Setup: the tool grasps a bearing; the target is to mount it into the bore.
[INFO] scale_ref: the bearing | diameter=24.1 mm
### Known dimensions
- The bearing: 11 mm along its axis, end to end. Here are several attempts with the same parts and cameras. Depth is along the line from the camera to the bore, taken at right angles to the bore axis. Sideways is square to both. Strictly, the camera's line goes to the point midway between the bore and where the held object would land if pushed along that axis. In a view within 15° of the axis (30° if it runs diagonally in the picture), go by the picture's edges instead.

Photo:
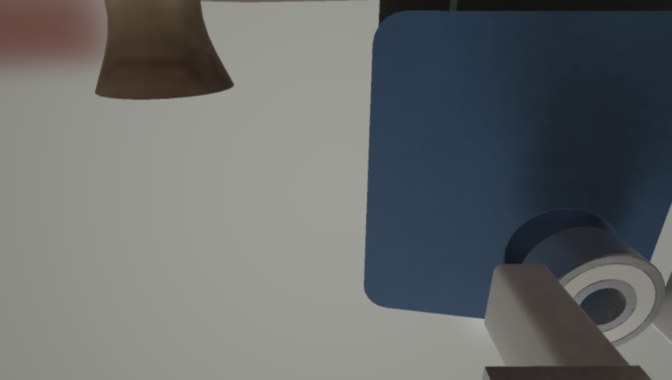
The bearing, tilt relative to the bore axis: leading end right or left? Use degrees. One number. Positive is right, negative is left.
-8
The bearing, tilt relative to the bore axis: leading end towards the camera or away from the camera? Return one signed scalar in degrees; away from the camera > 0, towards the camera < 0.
-6
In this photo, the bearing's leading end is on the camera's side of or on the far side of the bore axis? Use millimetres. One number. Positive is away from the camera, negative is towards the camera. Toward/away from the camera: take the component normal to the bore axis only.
-0.1
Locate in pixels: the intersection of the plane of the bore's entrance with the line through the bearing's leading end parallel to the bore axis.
x=561, y=256

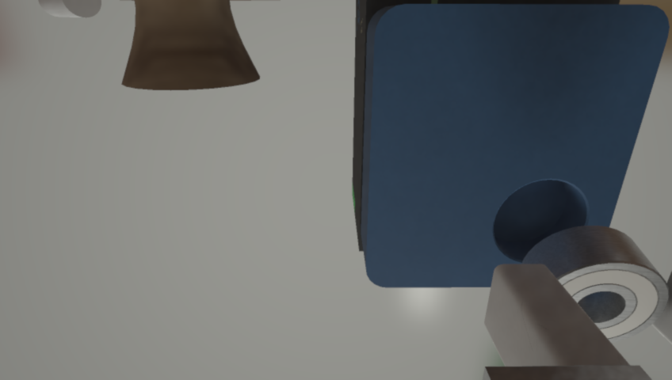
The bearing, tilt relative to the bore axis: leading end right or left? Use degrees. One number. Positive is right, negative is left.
11
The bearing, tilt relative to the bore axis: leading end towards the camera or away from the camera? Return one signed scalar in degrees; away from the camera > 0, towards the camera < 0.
-2
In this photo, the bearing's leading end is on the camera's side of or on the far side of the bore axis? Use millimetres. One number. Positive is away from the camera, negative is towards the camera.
-1.5
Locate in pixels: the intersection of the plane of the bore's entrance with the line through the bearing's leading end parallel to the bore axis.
x=532, y=223

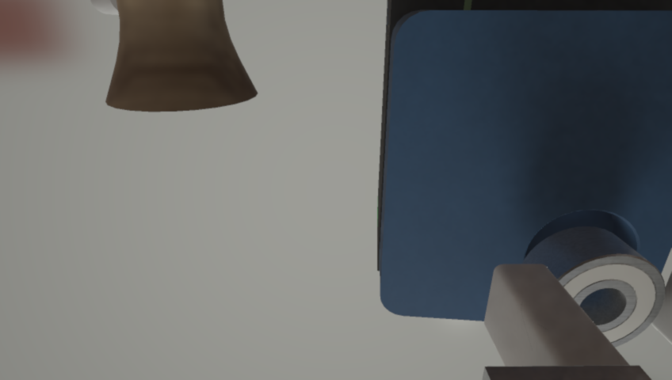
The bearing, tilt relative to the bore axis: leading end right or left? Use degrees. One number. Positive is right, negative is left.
-5
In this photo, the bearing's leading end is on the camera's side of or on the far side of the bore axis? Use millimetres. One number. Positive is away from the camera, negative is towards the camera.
-3.4
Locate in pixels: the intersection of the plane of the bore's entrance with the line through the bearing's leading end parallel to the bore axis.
x=558, y=256

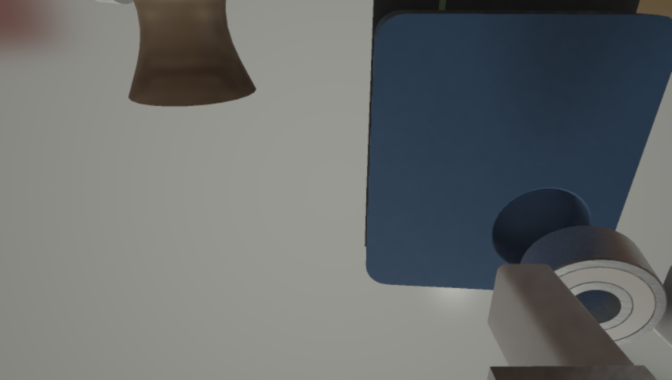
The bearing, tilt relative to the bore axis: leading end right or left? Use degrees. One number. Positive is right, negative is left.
9
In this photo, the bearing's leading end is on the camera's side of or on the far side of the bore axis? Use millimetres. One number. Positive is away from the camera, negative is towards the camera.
-2.0
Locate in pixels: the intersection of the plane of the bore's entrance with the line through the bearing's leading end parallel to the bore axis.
x=542, y=222

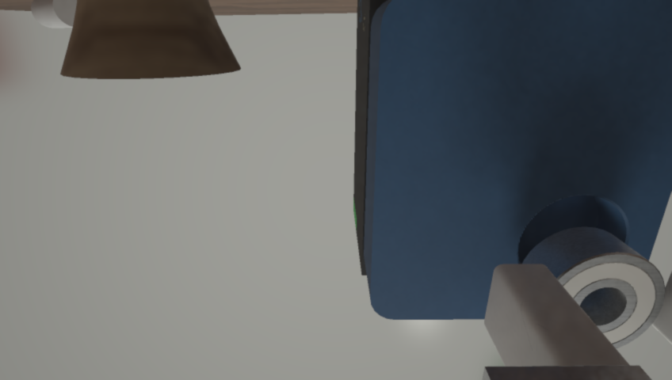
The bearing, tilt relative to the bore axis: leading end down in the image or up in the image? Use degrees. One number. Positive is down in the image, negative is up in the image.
0
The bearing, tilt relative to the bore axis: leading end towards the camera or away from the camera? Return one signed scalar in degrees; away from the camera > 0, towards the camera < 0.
0
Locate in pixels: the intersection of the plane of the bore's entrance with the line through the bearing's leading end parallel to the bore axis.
x=557, y=261

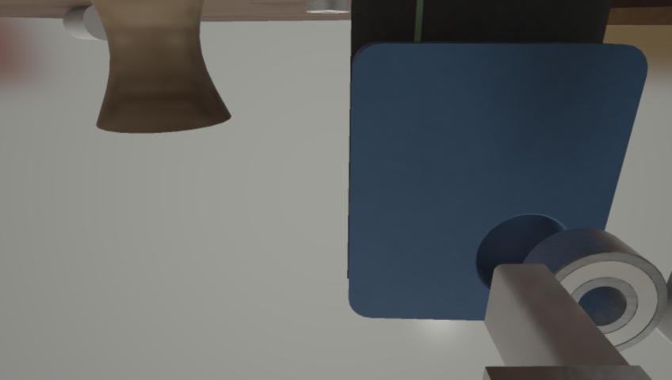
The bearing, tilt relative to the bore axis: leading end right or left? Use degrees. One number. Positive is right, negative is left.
0
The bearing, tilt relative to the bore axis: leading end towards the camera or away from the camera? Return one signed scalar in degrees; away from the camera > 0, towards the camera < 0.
4
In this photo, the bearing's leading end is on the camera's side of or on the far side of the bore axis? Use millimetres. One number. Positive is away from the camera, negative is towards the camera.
-1.5
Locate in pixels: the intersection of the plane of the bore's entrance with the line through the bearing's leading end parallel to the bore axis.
x=541, y=240

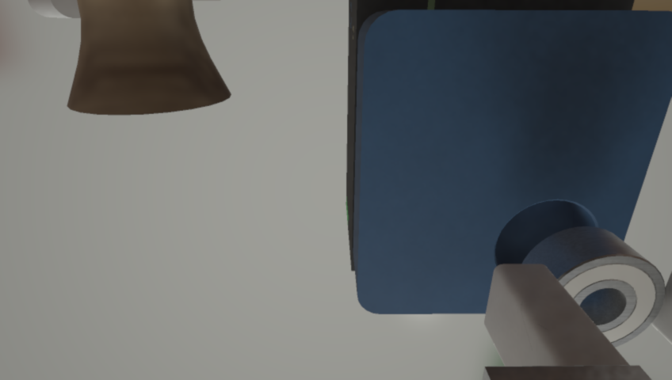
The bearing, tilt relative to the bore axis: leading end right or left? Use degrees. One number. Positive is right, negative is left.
0
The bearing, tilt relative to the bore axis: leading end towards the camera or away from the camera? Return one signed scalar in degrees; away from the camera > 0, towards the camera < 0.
0
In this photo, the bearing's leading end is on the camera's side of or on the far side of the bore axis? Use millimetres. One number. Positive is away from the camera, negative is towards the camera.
0.0
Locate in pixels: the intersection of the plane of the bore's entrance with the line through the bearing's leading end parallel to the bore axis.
x=546, y=246

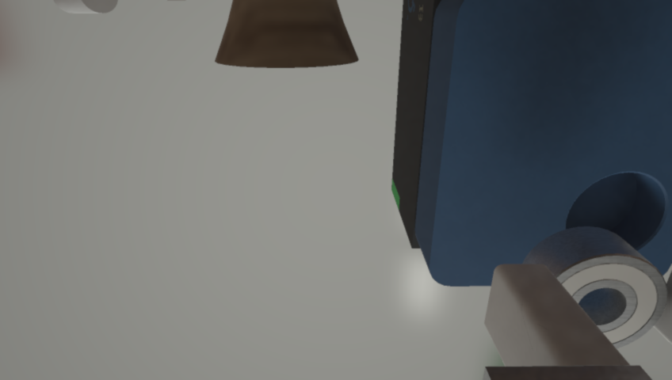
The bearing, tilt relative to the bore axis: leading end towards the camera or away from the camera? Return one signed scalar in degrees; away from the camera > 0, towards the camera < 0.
3
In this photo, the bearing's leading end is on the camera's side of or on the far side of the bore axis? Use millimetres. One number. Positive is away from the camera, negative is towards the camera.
-11.7
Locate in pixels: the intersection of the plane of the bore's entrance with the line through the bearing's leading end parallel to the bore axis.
x=538, y=235
